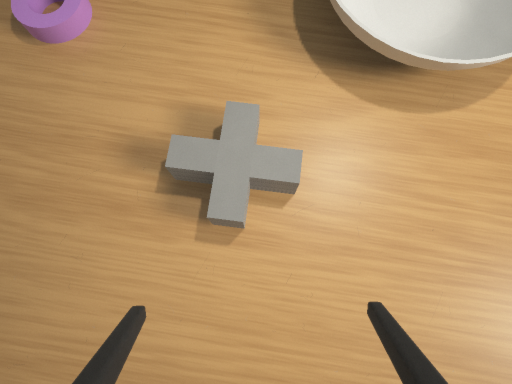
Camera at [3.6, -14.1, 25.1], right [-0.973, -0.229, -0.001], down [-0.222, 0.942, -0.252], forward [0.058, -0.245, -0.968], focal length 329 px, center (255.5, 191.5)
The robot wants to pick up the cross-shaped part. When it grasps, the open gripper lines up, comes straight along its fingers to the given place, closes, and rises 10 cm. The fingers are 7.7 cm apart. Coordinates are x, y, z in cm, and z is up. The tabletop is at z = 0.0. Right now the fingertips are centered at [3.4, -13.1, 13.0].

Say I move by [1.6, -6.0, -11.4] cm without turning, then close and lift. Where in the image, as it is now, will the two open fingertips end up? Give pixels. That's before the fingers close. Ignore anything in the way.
[200, 206] and [306, 205]

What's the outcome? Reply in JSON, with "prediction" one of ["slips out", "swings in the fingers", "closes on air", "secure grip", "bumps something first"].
{"prediction": "secure grip"}

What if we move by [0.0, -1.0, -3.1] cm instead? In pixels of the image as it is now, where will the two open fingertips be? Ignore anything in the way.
[175, 281] and [348, 278]

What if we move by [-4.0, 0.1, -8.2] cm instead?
[257, 315] and [389, 313]

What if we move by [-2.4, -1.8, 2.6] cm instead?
[217, 276] and [491, 272]

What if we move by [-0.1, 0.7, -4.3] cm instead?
[173, 318] and [338, 316]

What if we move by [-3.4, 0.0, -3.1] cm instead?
[243, 323] and [420, 320]

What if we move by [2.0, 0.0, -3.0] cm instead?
[124, 294] and [300, 291]

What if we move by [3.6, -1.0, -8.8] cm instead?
[141, 266] and [265, 264]
